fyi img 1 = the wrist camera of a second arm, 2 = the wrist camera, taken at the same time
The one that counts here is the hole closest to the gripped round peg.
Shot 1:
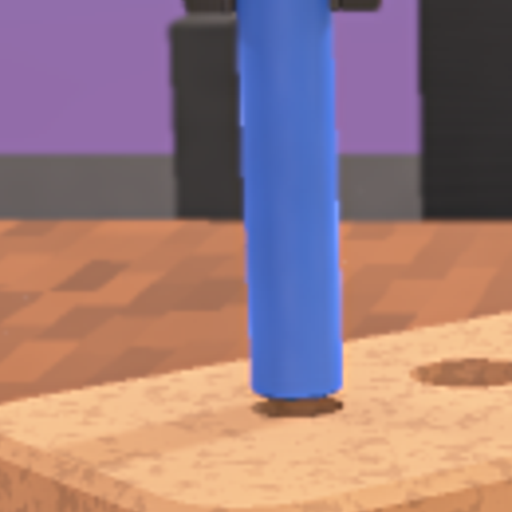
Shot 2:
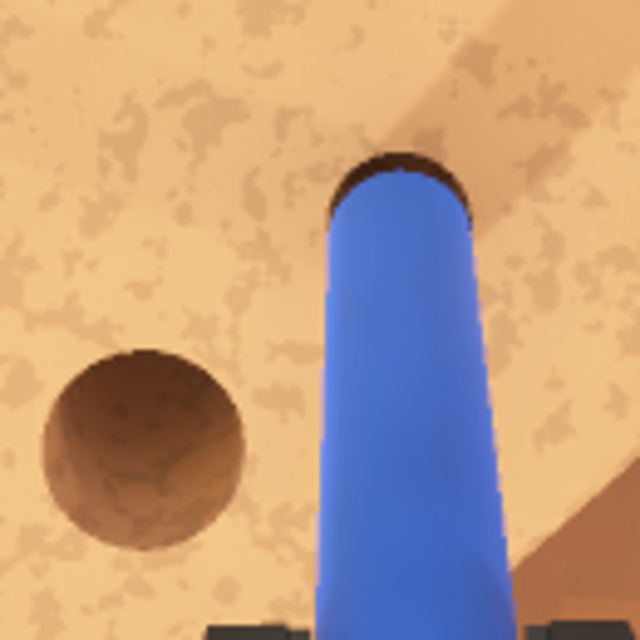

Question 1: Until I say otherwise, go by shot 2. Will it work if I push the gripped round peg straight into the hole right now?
Yes. It's lined up and straight, so guide it straight in.
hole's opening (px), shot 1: (297, 406)
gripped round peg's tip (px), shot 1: (297, 390)
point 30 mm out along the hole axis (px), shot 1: (289, 155)
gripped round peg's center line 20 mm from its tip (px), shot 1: (291, 224)
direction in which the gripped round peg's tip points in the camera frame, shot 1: [0.03, 0.96, 0.27]
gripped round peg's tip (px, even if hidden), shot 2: (399, 238)
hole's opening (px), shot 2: (399, 223)
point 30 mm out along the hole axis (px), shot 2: (409, 480)
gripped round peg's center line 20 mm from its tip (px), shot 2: (406, 398)
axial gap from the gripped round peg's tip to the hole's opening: 1.9 mm
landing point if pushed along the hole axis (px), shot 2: (399, 225)
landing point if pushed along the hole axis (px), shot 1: (297, 406)
